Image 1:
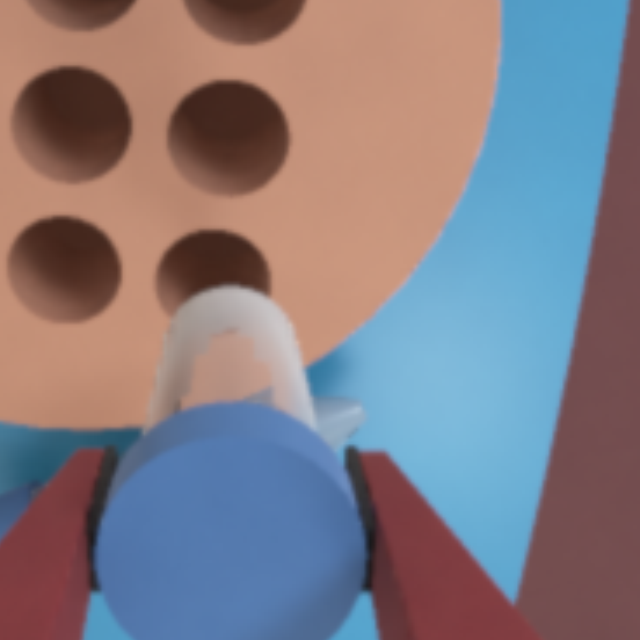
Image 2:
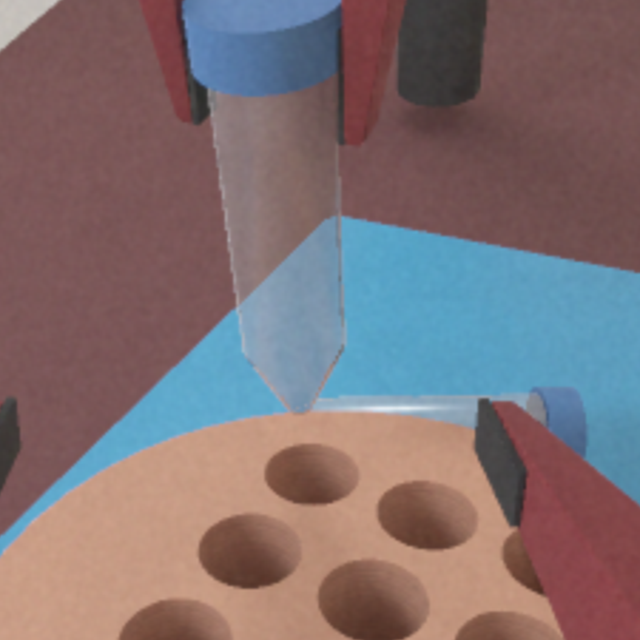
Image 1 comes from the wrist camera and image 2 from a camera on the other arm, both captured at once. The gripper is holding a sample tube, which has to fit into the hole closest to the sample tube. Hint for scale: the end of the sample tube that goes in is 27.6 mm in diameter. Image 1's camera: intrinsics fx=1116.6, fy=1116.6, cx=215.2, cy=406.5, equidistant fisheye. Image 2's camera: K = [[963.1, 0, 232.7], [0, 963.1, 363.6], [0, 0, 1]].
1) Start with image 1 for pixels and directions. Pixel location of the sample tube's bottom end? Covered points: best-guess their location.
(229, 323)
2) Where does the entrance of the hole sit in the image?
(213, 284)
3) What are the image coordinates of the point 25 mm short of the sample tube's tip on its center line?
(230, 354)
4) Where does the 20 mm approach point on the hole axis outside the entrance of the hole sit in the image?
(211, 317)
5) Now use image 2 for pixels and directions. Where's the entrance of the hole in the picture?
(311, 473)
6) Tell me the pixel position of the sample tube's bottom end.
(299, 406)
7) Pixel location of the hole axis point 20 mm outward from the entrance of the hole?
(312, 419)
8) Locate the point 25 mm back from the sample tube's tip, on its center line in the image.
(293, 341)
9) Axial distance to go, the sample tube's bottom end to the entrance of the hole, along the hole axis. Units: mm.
23.4 mm
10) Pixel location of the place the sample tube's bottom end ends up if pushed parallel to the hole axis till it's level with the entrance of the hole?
(299, 469)
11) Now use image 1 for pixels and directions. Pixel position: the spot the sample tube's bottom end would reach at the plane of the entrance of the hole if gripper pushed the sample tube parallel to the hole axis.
(230, 283)
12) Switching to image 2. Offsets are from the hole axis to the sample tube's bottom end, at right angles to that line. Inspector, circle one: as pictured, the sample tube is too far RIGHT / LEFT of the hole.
Left
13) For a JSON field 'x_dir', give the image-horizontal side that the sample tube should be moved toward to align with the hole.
right
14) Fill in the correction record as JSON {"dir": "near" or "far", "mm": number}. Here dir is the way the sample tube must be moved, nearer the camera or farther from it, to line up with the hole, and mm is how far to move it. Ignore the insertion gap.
{"dir": "near", "mm": 1.4}
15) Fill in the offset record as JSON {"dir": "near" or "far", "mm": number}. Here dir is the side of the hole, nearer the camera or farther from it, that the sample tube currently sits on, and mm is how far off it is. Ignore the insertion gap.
{"dir": "far", "mm": 1.4}
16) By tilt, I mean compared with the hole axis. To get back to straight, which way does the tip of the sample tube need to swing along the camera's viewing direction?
Toward the camera
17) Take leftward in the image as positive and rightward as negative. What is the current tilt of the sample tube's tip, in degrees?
-4°
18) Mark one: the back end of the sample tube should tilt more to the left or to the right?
right
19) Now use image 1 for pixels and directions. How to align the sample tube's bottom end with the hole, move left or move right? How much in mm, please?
4.0 mm left
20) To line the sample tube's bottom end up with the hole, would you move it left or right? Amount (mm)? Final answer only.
4.0 mm left
